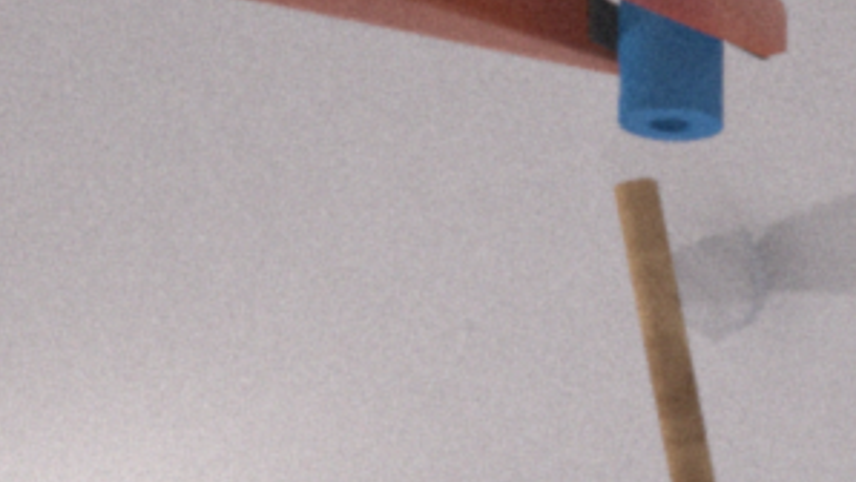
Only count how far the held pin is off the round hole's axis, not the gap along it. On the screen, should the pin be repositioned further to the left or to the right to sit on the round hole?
It should be repositioned further to the right.
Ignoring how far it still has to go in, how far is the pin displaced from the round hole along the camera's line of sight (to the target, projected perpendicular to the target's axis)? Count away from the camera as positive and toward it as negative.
-9.0 mm
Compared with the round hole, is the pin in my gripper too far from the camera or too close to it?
It's too close to the camera.
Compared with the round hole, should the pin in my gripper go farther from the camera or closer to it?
It should go farther from the camera.
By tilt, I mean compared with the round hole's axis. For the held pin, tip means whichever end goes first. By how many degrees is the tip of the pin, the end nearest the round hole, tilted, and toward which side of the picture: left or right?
11° to the left
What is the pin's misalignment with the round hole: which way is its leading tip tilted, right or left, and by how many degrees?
Left, 11 degrees
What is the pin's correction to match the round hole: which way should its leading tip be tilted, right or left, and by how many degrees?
Right, 11 degrees
